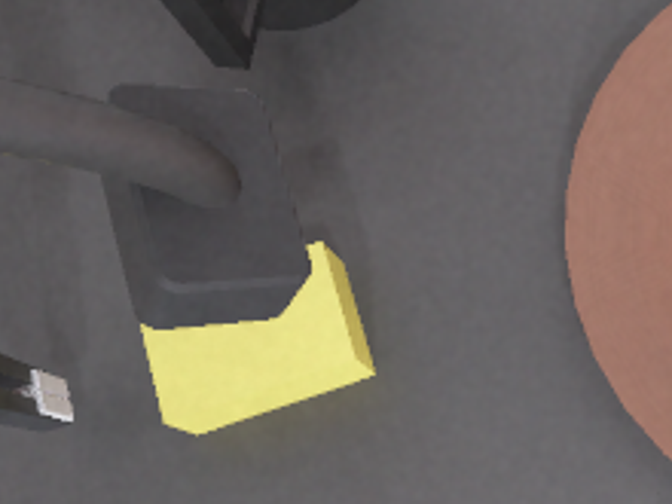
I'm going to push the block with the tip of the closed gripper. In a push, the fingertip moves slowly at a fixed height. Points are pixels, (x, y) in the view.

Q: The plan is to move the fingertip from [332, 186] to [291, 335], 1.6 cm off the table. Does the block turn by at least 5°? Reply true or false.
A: true
